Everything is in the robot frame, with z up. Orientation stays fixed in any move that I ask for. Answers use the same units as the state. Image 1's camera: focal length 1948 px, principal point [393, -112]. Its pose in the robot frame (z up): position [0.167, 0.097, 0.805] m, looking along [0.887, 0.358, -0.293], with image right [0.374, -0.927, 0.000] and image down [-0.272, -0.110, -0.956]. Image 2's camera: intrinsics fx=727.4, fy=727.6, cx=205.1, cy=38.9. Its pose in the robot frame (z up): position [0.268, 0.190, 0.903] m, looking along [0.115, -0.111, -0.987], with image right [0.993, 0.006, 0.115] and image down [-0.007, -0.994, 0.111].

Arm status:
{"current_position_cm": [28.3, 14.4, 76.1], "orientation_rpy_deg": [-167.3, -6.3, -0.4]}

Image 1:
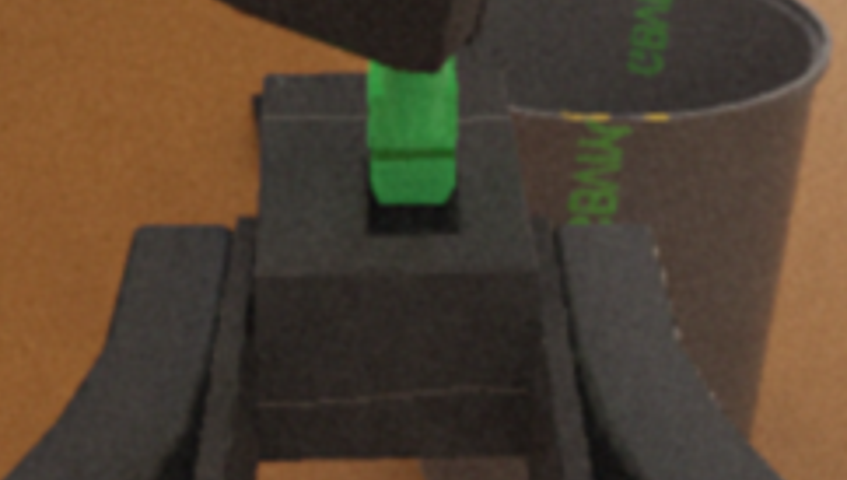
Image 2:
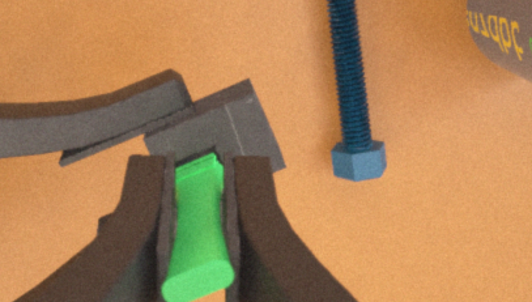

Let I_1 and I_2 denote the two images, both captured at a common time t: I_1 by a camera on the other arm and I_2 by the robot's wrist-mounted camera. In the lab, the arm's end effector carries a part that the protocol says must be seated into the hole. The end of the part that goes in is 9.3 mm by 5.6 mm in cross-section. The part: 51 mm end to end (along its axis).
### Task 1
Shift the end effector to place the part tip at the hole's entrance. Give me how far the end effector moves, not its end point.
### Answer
[0.0, 0.0, -0.2]
